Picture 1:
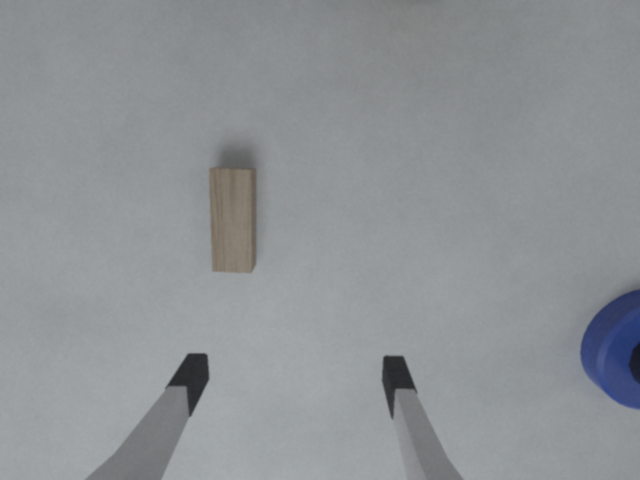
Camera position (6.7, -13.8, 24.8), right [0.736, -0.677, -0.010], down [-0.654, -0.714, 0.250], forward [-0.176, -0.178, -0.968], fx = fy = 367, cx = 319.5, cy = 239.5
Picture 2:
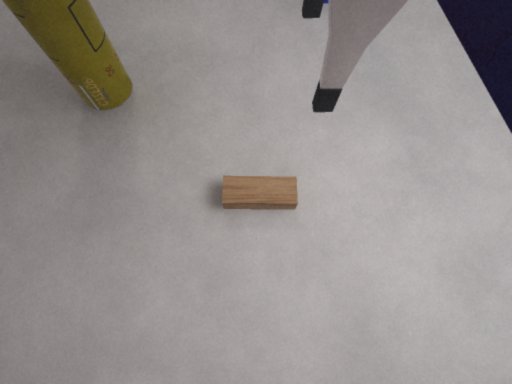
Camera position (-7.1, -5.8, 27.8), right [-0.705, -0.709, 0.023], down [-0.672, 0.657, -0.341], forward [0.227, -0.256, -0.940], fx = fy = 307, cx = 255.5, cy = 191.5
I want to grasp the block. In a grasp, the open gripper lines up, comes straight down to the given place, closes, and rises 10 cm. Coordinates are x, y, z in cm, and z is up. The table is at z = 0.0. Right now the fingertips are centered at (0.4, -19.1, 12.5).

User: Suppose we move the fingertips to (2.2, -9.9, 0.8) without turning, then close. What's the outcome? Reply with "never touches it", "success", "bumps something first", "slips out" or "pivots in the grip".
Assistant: never touches it
